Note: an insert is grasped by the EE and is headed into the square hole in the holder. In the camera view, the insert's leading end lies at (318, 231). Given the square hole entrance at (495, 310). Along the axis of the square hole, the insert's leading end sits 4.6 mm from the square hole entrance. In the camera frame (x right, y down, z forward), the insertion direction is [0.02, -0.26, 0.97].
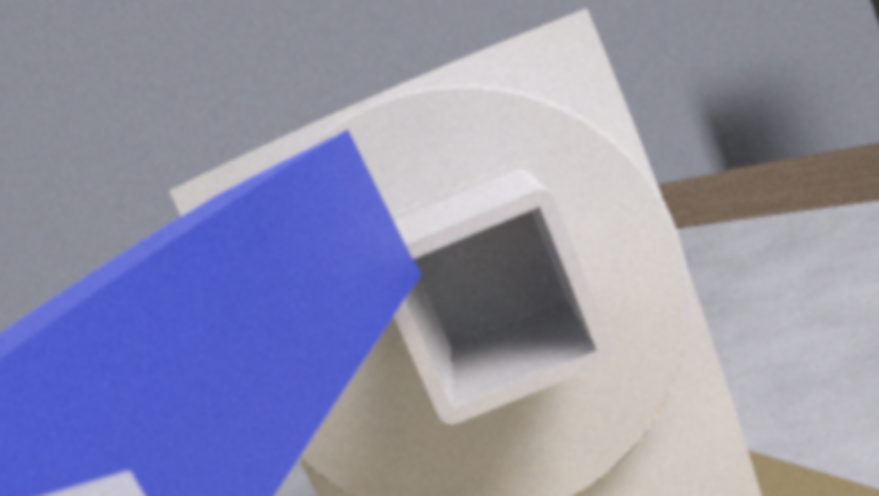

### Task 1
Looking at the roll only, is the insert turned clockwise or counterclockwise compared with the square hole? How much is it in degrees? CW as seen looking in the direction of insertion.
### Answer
2.1° counterclockwise
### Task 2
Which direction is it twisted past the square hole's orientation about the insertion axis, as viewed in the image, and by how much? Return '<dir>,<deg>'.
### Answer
counterclockwise,2.1
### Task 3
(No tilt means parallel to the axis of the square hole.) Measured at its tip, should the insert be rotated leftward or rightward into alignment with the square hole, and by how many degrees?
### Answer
Leftward, 11.4°
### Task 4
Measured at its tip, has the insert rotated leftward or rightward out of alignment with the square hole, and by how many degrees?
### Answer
Rightward, 11.4°
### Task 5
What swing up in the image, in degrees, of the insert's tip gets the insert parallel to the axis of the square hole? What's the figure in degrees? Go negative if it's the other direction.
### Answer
-8.2
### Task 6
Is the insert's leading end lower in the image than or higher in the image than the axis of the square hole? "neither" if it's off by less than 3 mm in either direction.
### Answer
Higher
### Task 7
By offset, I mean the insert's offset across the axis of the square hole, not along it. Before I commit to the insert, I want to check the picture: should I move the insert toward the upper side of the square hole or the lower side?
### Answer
Move it toward the lower side in the picture.
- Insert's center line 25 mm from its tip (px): (275, 270)
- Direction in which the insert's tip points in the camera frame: [0.22, -0.39, 0.89]
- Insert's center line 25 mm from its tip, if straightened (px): (300, 251)
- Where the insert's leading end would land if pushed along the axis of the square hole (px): (321, 228)
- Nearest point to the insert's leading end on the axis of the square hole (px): (496, 315)
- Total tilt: 14.1°
